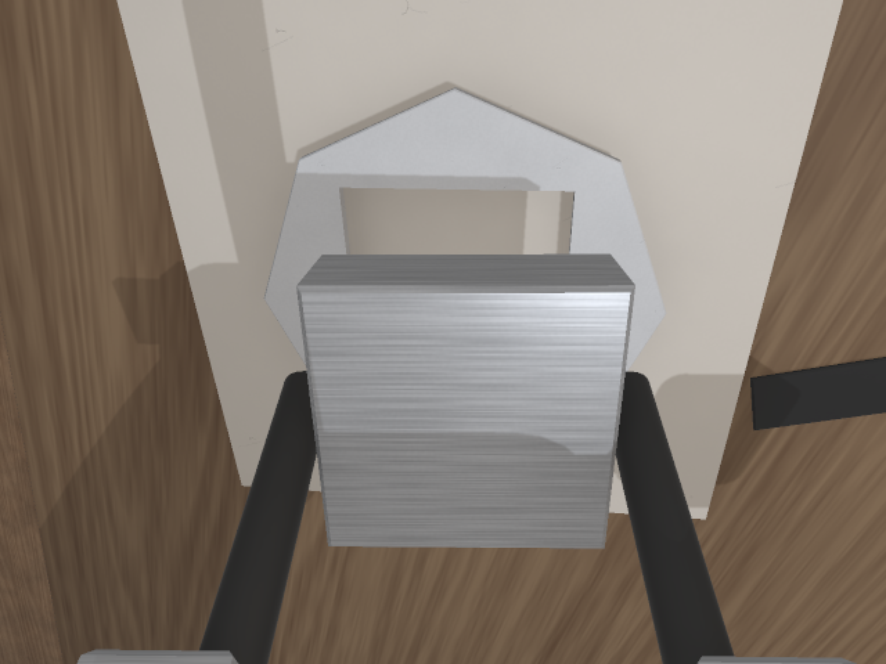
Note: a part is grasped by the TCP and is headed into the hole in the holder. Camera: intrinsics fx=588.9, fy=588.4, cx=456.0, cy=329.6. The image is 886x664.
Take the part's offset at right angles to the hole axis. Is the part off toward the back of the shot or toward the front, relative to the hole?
Toward the front

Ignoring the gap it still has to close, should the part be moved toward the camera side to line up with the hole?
No

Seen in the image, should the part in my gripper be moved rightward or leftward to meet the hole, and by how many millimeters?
Leftward, 6.7 mm

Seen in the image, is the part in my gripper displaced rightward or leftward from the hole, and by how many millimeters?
Rightward, 6.7 mm

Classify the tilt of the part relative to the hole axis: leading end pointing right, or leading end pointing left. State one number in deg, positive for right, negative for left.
-4

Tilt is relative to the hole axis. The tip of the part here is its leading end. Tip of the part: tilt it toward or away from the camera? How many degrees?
Toward, 7°

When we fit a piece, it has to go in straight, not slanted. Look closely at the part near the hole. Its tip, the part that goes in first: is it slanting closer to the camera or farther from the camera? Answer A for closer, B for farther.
B

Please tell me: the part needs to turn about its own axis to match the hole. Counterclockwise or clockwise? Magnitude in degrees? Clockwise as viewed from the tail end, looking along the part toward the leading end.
0 deg

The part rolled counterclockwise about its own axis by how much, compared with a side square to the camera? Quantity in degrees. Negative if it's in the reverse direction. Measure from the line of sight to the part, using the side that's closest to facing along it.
1
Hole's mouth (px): (456, 296)
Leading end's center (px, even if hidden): (465, 379)
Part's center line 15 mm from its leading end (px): (465, 416)
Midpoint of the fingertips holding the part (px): (465, 383)
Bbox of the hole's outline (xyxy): [338, 187, 574, 391]
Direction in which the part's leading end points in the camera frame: [0.02, -0.40, 0.92]
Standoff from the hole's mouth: 48.7 mm
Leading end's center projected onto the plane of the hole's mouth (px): (482, 284)
